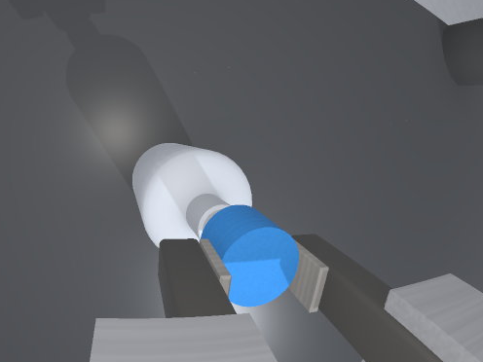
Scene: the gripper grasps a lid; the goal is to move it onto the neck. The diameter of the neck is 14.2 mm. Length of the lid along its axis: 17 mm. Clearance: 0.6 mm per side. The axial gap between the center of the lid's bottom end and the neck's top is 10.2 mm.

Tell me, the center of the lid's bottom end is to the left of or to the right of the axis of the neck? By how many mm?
0.5 mm right
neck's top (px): (221, 228)
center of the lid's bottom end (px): (235, 239)
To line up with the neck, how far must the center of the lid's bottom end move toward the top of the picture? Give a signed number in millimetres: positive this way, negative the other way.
0.0
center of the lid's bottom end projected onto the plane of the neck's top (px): (223, 228)
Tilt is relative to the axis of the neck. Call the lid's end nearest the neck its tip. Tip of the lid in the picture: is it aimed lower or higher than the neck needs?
higher
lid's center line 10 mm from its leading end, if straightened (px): (249, 253)
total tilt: 3 degrees
